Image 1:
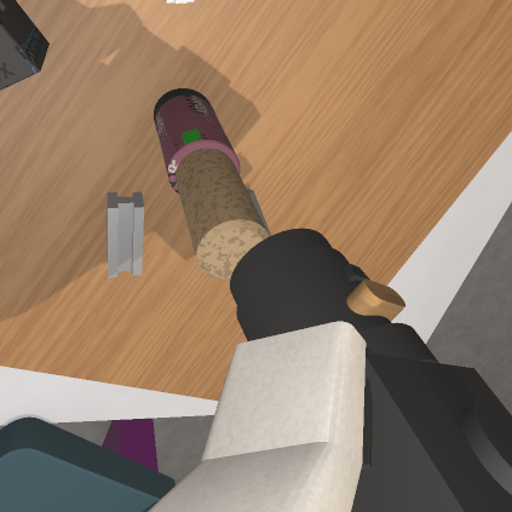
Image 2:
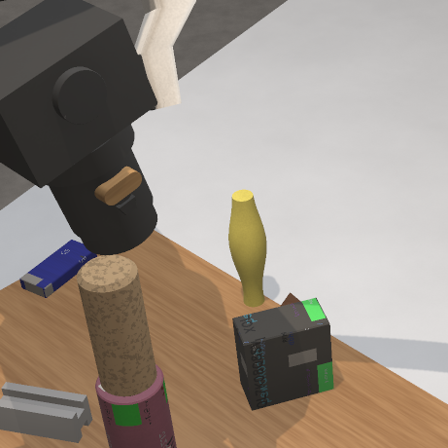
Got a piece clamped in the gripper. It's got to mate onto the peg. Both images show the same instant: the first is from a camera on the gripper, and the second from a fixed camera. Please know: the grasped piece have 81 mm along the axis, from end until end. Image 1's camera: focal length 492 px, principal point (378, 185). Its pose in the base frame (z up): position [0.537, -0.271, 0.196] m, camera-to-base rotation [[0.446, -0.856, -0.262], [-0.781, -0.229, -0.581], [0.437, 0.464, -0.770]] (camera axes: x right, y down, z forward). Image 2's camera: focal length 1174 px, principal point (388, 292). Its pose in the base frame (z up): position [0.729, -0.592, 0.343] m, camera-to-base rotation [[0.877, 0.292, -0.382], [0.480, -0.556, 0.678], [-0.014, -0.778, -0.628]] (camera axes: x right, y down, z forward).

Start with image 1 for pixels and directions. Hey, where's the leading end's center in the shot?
(281, 268)
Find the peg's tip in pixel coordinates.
(236, 254)
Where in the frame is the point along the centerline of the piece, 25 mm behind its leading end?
(323, 340)
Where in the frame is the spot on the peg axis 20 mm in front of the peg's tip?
(251, 294)
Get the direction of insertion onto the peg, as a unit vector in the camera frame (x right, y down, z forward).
[-0.44, -0.46, 0.77]
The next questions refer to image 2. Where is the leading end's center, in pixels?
(120, 228)
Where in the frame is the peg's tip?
(106, 269)
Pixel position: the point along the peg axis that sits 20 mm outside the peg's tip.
(97, 227)
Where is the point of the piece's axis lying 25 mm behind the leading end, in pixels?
(95, 176)
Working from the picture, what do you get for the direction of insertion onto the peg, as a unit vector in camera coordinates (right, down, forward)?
[0.01, 0.78, 0.63]
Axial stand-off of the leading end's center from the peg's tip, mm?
25.4 mm
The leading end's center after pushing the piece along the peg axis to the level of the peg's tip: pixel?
(130, 282)
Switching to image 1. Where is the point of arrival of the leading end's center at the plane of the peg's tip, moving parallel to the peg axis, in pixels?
(258, 219)
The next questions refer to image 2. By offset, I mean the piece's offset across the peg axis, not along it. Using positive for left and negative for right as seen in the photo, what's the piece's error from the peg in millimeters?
-8.1 mm
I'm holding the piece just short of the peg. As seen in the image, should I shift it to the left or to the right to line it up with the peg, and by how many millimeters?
To the left, 8.1 mm
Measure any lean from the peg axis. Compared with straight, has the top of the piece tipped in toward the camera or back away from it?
It has tipped 3 degrees in toward the camera.
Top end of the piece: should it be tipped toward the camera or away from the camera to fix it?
away
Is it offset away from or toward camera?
Toward
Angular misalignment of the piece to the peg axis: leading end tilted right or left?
Right
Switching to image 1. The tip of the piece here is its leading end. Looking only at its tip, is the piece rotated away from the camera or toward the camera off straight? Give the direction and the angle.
Toward the camera, 12°
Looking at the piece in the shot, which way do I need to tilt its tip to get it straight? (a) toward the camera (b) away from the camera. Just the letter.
b
